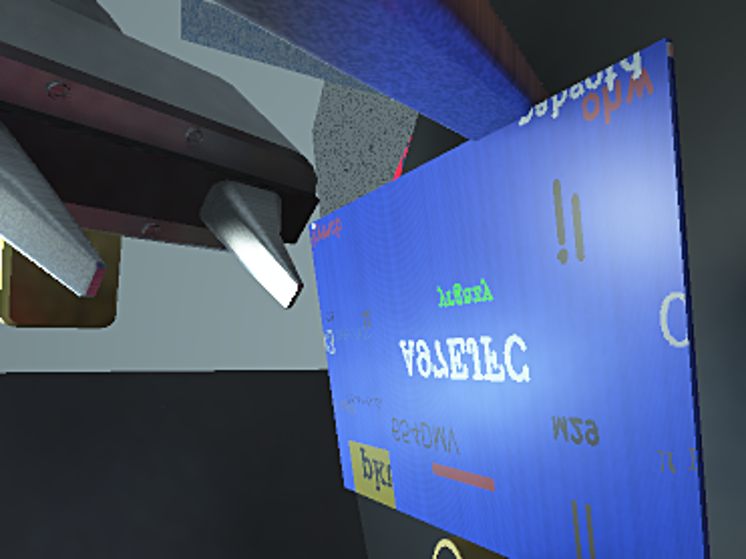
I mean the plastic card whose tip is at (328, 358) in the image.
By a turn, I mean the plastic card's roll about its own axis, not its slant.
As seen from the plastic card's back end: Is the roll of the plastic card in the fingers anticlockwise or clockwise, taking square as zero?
Anticlockwise

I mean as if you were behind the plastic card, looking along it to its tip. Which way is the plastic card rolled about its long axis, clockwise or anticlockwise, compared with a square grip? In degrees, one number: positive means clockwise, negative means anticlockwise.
-8
